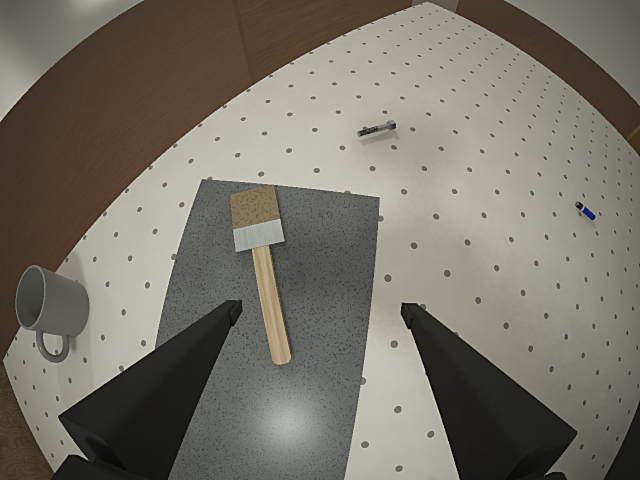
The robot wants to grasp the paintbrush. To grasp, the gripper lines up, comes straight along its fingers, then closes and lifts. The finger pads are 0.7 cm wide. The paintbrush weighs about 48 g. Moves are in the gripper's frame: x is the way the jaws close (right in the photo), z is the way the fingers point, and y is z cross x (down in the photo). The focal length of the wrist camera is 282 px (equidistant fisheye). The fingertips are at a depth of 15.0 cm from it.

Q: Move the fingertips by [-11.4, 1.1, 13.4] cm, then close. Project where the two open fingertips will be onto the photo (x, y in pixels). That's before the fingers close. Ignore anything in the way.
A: [181, 252] and [256, 254]

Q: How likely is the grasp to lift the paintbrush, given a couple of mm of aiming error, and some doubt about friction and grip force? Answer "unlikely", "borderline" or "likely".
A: unlikely

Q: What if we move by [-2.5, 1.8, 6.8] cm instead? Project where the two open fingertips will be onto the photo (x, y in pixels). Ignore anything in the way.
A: [238, 285] and [347, 288]

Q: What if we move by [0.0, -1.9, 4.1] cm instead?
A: [257, 252] and [389, 254]
